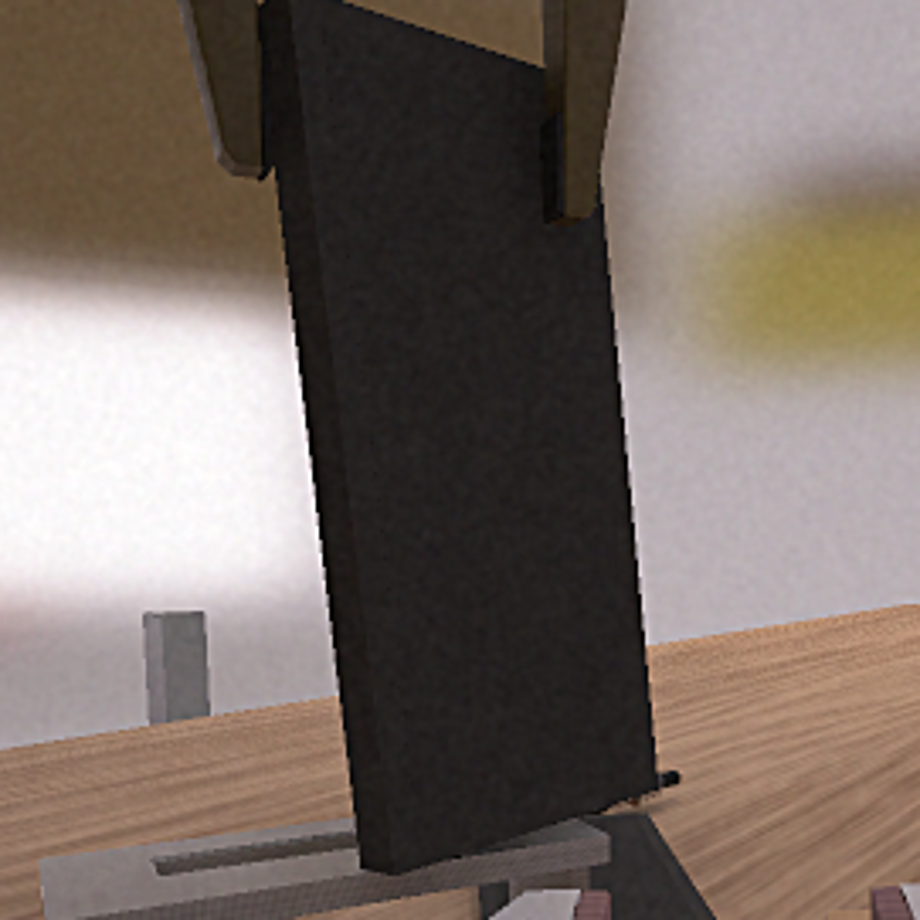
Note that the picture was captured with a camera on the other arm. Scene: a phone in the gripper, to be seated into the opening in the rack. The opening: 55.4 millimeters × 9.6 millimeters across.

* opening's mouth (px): (347, 839)
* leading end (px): (524, 826)
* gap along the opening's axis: 0.19 cm
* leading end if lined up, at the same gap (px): (346, 828)
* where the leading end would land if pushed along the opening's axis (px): (524, 837)
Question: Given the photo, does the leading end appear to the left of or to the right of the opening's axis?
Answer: right
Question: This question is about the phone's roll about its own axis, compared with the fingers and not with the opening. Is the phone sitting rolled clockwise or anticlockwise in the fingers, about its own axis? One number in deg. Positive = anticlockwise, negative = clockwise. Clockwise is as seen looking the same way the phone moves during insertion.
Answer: +17.0
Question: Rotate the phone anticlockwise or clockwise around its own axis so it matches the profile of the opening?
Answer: clockwise
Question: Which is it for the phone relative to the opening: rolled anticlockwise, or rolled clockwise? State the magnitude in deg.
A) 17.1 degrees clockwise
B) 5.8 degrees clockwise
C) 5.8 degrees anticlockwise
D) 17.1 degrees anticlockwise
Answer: D
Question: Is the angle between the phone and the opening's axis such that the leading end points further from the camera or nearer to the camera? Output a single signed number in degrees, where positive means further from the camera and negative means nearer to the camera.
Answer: -1.4
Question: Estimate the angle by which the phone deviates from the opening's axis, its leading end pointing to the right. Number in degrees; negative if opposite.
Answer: +4.7
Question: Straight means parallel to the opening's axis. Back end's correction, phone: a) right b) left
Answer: a
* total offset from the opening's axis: 2.83 cm
